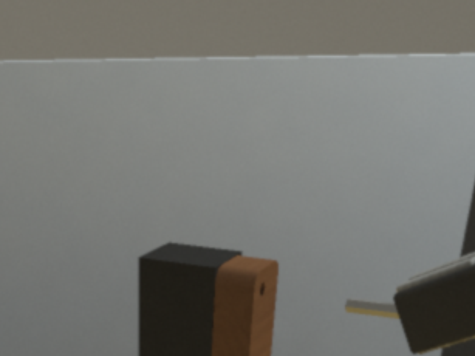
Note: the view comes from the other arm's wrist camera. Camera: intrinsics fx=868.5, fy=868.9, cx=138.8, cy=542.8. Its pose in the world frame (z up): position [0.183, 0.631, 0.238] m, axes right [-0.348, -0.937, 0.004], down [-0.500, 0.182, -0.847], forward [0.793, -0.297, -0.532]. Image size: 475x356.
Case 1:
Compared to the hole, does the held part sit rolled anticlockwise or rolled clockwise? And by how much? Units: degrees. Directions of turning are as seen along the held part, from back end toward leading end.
Unclear from this view: probably between 21° clockwise and 27° anticlockwise. I'd look again from closer, or from another side.

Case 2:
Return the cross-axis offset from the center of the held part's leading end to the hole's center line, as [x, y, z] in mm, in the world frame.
[-1.1, 1.2, 1.6]

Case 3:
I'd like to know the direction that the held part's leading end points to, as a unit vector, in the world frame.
[0.79, 0.61, -0.04]

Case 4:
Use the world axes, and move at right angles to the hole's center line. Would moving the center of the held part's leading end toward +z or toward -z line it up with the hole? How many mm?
+z, 1.6 mm

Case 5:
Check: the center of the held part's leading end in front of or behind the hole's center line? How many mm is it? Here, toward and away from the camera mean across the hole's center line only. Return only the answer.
behind, 2.0 mm

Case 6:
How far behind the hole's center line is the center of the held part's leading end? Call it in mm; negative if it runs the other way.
+2.0
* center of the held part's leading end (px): (347, 304)
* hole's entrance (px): (262, 289)
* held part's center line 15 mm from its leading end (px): (389, 310)
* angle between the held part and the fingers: 26°
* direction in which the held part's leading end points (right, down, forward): [-0.85, -0.25, 0.47]
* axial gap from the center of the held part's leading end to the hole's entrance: 31.0 mm
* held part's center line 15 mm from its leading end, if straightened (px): (390, 310)
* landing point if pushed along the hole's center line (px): (263, 292)
